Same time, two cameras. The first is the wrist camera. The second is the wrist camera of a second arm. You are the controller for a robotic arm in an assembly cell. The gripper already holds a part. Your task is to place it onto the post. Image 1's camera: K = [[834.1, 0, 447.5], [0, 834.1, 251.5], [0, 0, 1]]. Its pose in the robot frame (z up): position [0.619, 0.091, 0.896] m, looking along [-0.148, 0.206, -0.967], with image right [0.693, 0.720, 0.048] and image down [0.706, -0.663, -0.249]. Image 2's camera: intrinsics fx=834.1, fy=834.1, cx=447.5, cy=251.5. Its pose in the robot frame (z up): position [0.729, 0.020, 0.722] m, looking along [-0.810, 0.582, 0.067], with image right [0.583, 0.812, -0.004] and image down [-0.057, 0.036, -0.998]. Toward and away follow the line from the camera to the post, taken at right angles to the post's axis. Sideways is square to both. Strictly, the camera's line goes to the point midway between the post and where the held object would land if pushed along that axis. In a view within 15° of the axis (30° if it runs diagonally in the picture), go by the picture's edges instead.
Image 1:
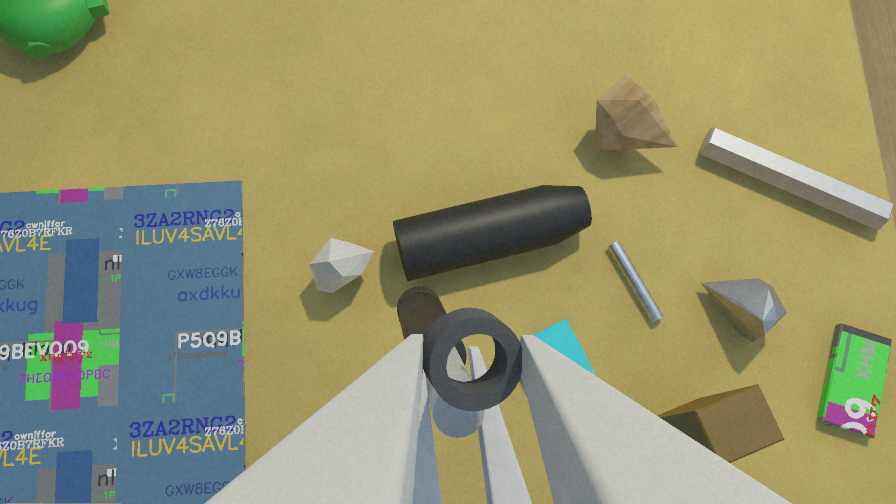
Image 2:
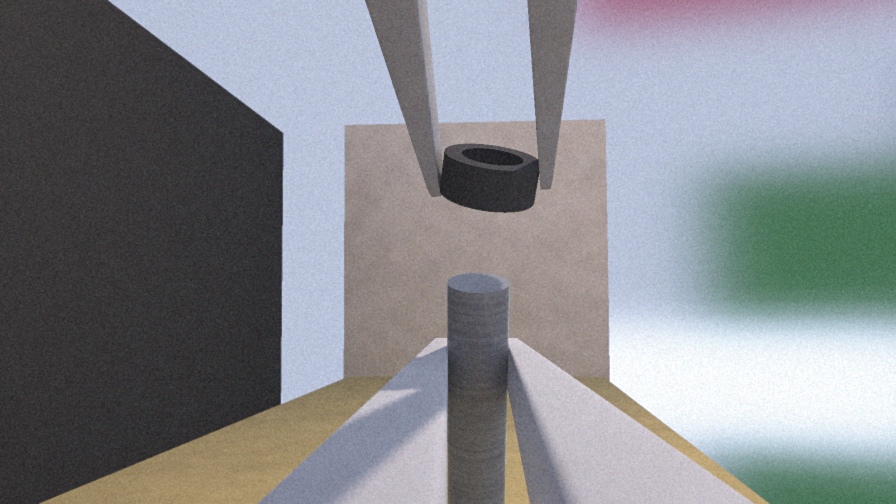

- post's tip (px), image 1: (458, 412)
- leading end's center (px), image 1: (466, 352)
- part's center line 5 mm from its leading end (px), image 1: (473, 360)
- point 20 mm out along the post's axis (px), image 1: (471, 445)
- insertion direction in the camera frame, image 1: [-0.10, -0.10, 0.99]
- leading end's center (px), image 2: (486, 197)
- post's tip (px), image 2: (478, 282)
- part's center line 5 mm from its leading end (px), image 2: (490, 170)
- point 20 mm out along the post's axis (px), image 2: (479, 164)
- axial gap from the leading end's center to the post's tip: 11.3 mm
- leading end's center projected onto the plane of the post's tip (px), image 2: (485, 257)
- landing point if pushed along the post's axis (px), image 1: (459, 340)

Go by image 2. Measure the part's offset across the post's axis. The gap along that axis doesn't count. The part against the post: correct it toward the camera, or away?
toward the camera

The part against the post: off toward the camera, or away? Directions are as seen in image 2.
away

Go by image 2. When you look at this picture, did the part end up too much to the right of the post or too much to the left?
right

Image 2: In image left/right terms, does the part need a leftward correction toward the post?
Yes

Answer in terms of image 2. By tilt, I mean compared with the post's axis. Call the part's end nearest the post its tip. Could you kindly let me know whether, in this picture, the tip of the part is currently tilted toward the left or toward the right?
The tip is tilted toward the left.

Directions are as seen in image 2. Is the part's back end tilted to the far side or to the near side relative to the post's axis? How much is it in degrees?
near side, 4°

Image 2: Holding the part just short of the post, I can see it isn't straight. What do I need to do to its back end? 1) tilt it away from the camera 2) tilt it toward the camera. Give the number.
1

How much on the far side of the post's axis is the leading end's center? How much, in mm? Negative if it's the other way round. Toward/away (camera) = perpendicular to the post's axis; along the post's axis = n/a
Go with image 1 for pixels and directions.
-13.4

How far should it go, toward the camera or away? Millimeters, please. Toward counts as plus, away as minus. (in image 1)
-13.4 mm
